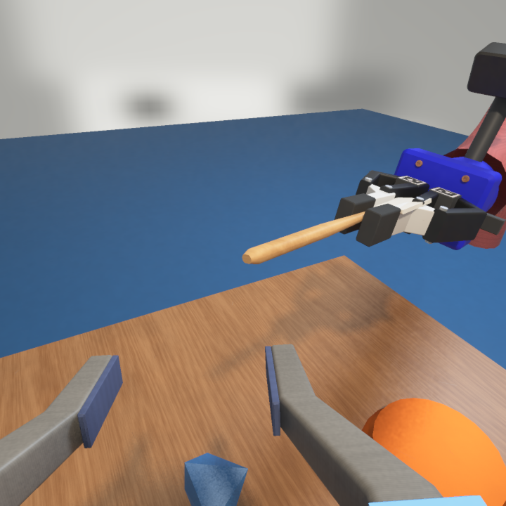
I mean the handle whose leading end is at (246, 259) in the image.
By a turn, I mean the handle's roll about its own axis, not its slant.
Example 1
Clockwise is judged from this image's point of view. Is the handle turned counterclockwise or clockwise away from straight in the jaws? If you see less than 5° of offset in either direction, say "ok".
counterclockwise
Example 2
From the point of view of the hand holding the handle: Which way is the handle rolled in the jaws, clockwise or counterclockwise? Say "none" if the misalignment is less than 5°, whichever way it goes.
clockwise
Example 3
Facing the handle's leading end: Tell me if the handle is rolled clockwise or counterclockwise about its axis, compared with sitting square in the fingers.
counterclockwise
